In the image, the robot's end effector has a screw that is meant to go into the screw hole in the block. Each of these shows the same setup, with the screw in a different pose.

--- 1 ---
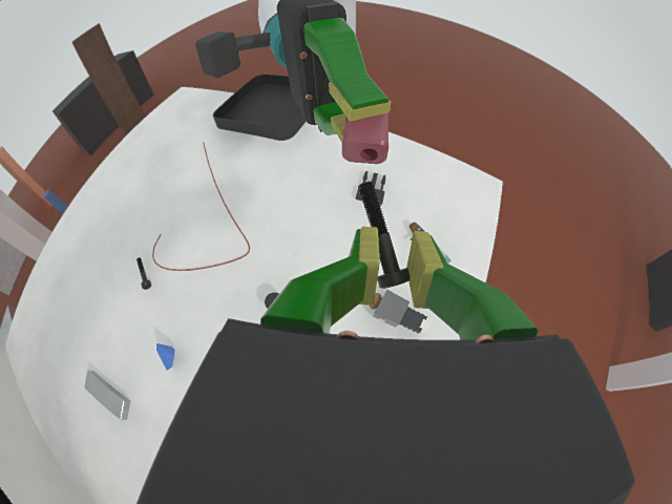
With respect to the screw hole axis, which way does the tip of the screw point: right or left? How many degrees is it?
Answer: left, 20°
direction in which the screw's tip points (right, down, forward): [-0.27, -0.96, 0.10]

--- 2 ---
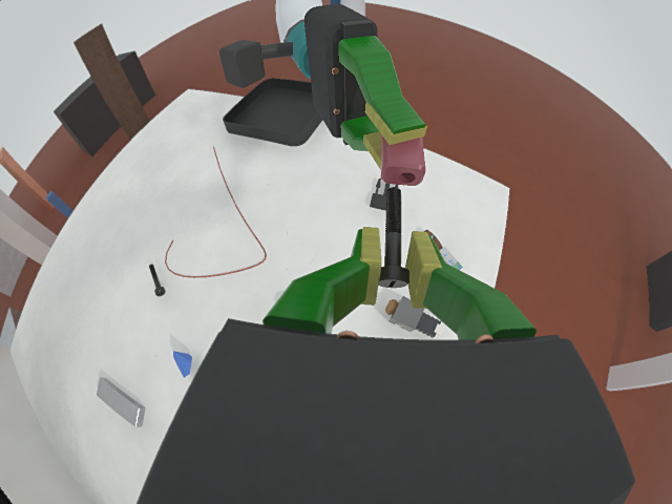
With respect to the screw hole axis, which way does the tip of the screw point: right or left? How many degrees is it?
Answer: 0°
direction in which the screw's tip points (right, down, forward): [0.10, -0.91, 0.40]

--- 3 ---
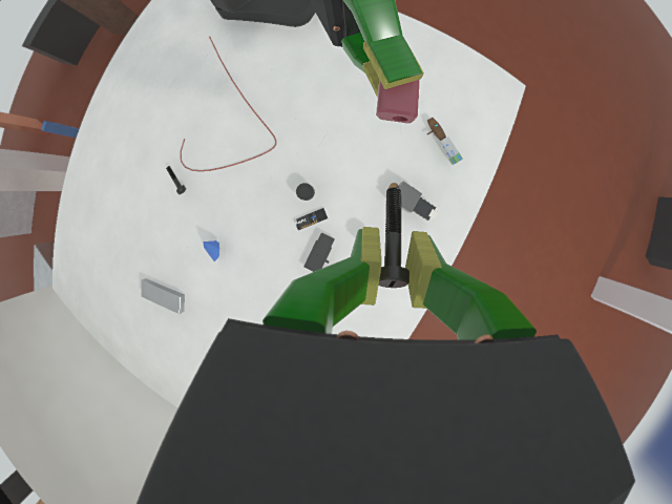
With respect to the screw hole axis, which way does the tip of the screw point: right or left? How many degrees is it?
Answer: left, 5°
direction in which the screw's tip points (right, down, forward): [0.10, -0.91, 0.40]

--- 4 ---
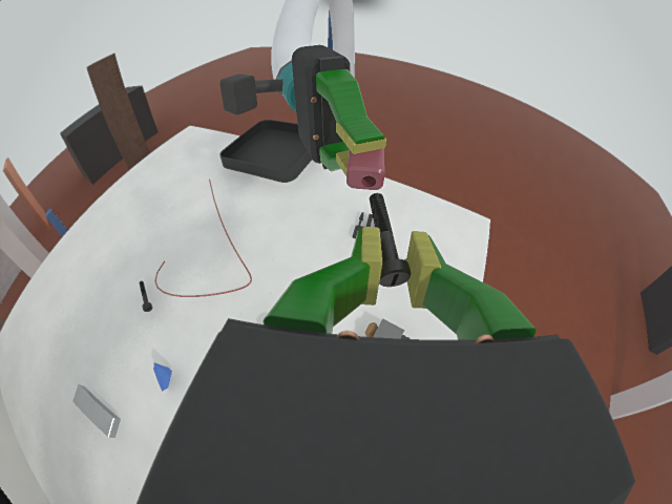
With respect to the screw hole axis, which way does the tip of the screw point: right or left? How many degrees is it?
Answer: left, 11°
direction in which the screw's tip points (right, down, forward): [-0.09, -0.82, 0.57]

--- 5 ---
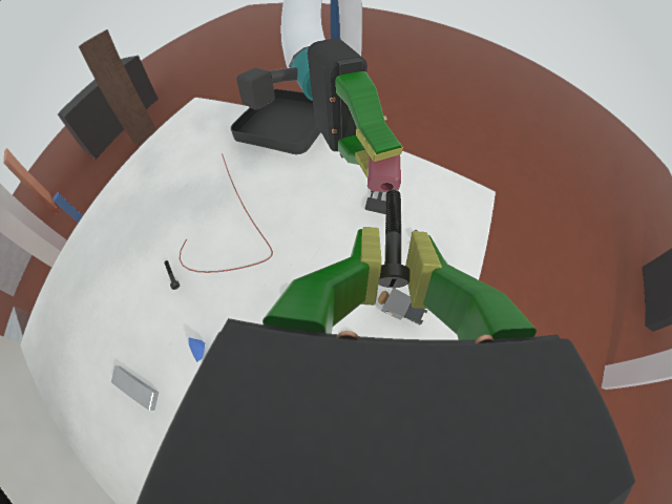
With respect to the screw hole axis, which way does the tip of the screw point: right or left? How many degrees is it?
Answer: 0°
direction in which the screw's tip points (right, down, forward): [0.10, -0.88, 0.47]

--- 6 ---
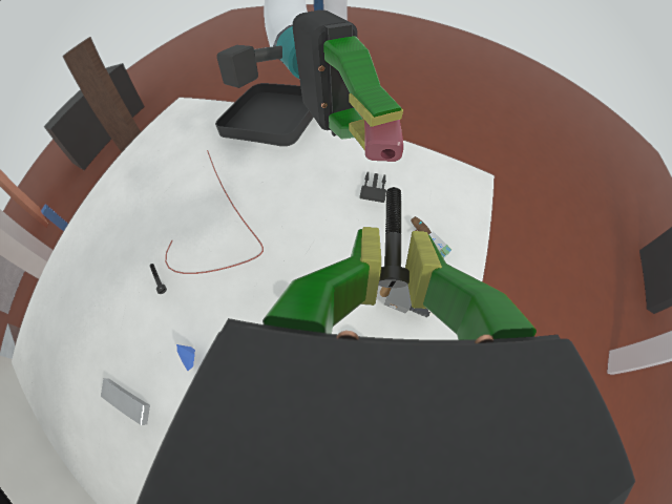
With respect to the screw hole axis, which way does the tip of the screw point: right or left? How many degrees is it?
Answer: right, 3°
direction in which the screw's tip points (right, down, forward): [0.10, -0.91, 0.40]

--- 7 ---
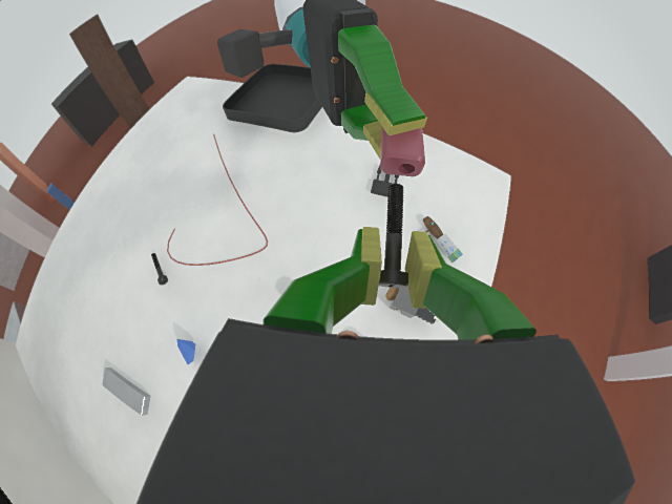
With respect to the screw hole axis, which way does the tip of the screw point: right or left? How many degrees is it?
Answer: right, 1°
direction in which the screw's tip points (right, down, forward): [0.10, -0.96, 0.25]

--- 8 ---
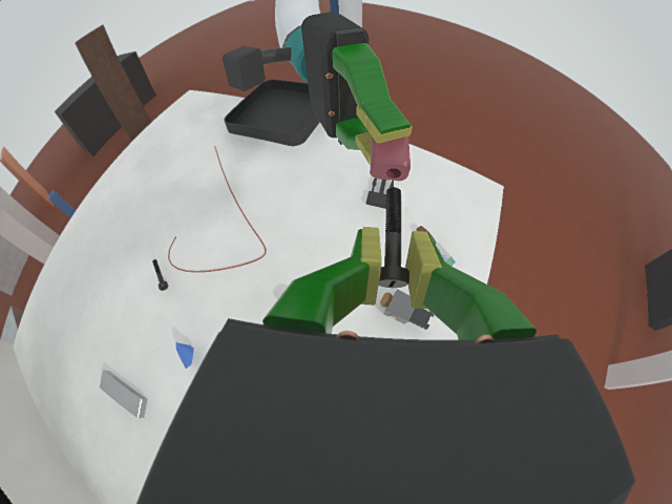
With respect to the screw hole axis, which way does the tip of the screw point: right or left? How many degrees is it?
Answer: 0°
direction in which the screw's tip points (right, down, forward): [0.10, -0.91, 0.40]
